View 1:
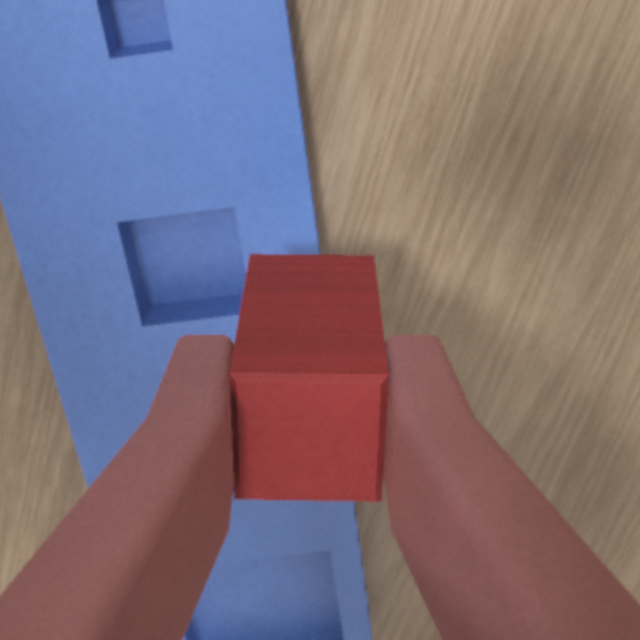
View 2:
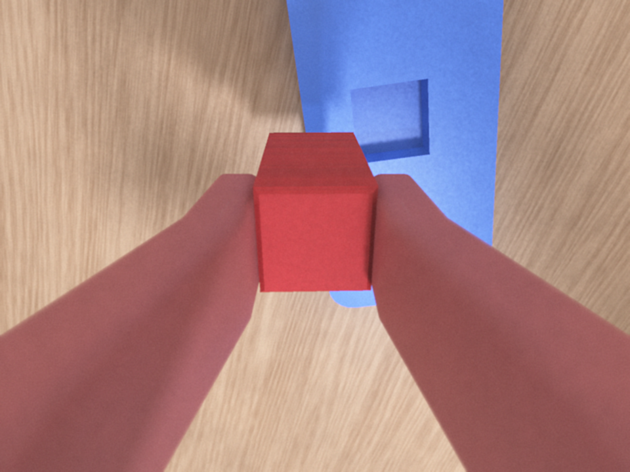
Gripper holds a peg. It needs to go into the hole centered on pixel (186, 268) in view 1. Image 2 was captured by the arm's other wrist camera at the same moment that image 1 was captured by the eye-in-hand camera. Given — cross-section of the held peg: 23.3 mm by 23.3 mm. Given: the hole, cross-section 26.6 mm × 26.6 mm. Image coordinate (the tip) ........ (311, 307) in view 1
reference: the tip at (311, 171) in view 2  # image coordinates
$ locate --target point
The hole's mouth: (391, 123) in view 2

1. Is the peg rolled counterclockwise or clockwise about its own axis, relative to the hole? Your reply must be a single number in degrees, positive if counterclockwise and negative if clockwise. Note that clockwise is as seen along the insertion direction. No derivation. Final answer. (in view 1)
-7.8
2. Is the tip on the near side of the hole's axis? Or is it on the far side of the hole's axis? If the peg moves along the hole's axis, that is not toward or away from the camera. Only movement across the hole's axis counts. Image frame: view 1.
Near side
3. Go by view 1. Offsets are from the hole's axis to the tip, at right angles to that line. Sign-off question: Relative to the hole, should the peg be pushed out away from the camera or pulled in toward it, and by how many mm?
Out away from the camera, 10.5 mm
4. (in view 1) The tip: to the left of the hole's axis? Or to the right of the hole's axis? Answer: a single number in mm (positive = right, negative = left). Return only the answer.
26.9
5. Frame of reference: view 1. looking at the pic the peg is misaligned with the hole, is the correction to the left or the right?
to the left
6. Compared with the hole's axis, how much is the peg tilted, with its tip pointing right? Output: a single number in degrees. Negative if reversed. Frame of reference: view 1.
1.5
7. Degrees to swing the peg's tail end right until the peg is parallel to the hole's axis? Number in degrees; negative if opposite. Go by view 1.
1.5
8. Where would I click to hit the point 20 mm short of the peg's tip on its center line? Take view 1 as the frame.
(310, 358)
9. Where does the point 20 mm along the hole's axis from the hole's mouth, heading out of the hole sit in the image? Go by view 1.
(177, 308)
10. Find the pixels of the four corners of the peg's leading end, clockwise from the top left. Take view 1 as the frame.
(256, 257), (367, 258), (364, 355), (258, 354)
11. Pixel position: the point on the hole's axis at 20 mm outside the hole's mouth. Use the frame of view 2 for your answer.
(401, 136)
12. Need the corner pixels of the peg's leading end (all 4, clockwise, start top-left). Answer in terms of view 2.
(273, 135), (349, 135), (346, 204), (276, 205)
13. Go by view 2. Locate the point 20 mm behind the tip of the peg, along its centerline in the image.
(313, 196)
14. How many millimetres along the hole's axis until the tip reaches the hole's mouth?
34.0 mm
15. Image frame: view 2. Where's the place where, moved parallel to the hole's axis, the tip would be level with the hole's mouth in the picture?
(312, 143)
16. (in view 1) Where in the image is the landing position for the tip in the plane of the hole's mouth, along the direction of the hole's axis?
(309, 239)
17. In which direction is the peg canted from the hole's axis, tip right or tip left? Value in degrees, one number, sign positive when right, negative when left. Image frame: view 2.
-1.5
